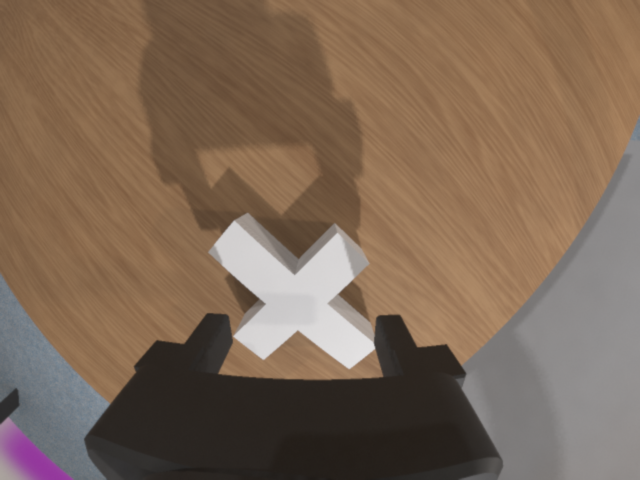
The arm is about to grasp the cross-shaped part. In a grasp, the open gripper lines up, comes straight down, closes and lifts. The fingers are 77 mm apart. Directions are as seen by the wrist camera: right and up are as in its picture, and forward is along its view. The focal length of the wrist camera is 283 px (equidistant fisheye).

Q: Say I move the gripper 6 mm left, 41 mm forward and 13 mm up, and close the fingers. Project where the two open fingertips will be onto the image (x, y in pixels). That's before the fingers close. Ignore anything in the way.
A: (241, 292) and (355, 292)

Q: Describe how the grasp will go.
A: It's held firmly, and lifts cleanly.
